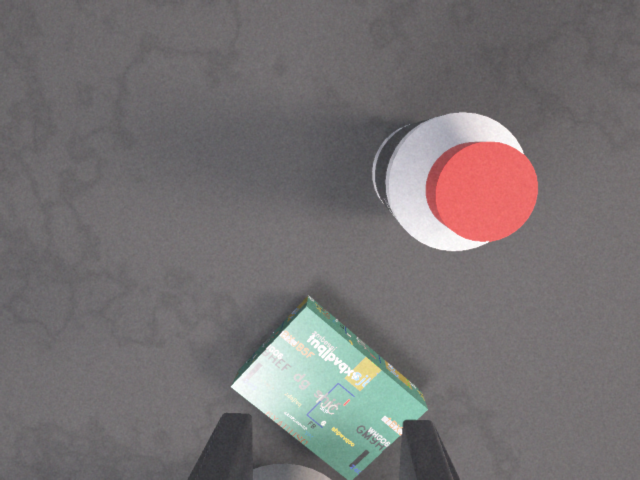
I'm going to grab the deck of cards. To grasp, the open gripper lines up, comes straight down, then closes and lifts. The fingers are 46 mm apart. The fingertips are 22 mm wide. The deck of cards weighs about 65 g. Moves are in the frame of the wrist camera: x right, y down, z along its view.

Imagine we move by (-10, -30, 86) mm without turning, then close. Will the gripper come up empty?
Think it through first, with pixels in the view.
Open fingertips: (259, 308) and (349, 311)
Their height above the table: 10 mm
Way in: clear.
The fingers overlap it by 6 mm from their tips.
They meet a corner or a slope.
That's too steep for friction to hold.
Answer: Yes

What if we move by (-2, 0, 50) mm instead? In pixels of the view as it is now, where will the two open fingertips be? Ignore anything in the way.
(264, 392) and (372, 396)

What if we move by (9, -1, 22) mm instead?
(286, 415) and (413, 420)
